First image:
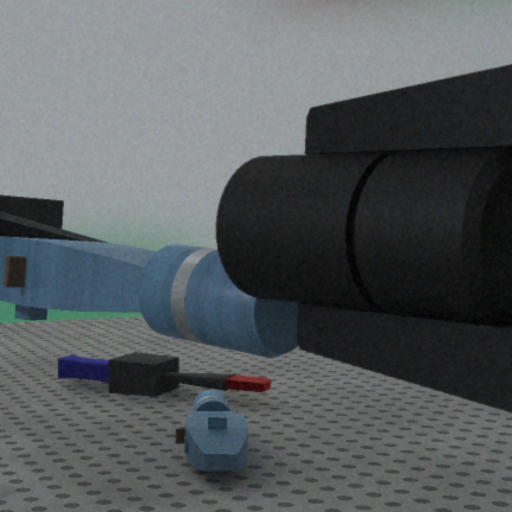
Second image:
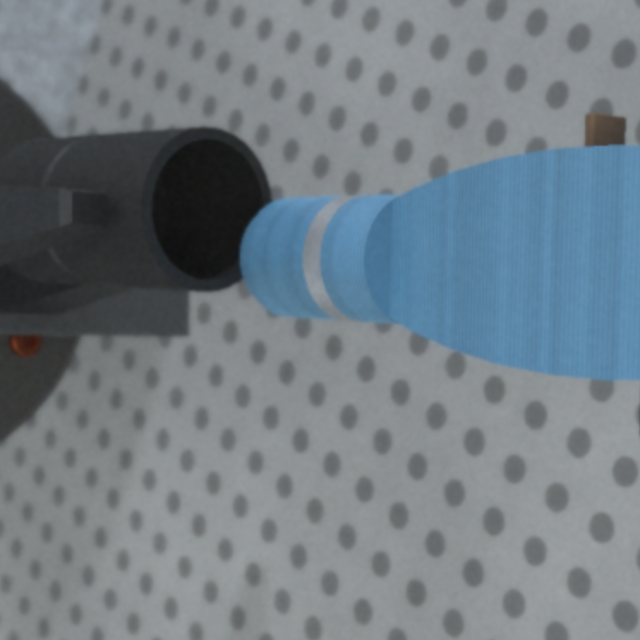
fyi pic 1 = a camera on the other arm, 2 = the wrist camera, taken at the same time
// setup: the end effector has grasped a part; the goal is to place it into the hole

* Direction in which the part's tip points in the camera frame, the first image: [0.62, 0.07, -0.78]
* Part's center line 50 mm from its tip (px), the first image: (51, 270)
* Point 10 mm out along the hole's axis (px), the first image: (209, 225)
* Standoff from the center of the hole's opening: 0.3 mm
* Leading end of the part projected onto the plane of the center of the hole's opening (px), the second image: (280, 257)
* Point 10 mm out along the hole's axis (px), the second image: (270, 209)

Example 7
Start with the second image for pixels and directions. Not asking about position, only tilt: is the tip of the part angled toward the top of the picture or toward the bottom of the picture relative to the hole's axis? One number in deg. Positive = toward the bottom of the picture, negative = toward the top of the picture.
1
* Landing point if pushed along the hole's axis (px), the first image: (287, 308)

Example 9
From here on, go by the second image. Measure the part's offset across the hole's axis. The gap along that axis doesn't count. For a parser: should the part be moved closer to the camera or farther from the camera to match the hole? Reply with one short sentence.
It should be moved closer to the camera.
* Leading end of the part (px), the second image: (282, 257)
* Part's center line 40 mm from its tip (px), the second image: (563, 262)
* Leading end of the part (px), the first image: (285, 308)
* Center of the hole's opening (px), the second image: (209, 209)

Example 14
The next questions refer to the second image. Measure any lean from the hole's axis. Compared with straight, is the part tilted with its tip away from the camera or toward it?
It's tilted with its tip away from the camera.
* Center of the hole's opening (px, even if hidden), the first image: (266, 227)

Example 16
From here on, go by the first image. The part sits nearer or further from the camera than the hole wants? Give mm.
Further, 5.0 mm.

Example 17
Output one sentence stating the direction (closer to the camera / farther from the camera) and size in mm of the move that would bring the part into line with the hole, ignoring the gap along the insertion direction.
Move it 5.0 mm closer to the camera.
